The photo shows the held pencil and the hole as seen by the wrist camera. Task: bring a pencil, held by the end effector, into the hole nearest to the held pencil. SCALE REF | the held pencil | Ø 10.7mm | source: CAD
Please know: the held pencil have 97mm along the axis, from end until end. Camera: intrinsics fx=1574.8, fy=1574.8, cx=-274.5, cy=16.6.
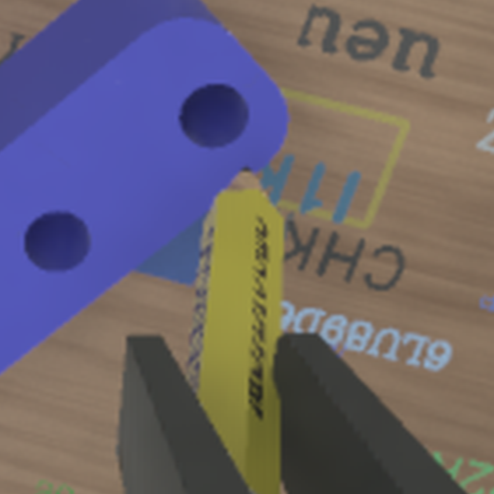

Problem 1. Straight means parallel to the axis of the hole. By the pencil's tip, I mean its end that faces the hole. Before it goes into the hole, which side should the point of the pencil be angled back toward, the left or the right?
It should be angled back toward the left.

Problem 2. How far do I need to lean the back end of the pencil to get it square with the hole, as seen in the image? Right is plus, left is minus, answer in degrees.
16°

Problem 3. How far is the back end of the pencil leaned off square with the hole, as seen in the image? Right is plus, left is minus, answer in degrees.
-16°

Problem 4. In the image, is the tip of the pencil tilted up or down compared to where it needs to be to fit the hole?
up

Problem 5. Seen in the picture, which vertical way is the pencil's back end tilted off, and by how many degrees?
Down, 4°
